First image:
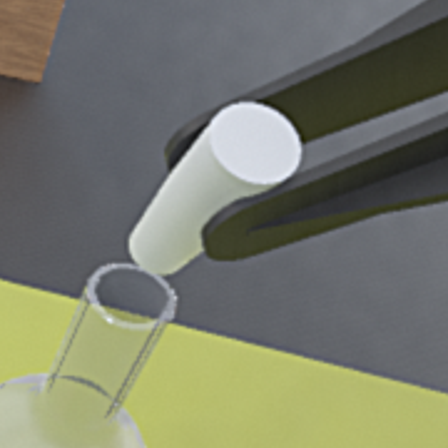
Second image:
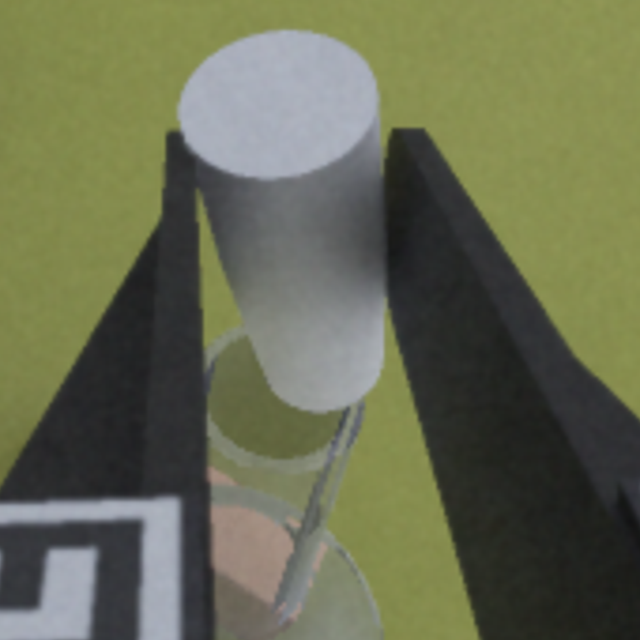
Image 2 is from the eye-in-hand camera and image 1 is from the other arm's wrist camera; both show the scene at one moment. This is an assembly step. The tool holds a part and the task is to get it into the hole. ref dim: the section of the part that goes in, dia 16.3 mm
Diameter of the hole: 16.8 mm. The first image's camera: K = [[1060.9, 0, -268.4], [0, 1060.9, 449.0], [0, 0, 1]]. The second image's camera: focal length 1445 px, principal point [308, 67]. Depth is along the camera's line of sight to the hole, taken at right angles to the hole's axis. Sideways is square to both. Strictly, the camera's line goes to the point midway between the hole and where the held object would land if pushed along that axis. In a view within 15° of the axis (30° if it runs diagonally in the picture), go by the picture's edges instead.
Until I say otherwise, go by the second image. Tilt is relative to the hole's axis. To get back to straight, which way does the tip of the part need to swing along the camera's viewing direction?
Toward the camera
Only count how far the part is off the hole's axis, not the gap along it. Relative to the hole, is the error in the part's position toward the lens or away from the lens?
Toward the lens
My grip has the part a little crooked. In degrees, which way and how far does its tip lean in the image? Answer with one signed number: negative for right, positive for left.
-14.3°
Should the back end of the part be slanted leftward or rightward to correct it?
It should be slanted rightward.
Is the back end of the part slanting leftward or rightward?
It slants leftward.
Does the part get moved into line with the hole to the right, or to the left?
left
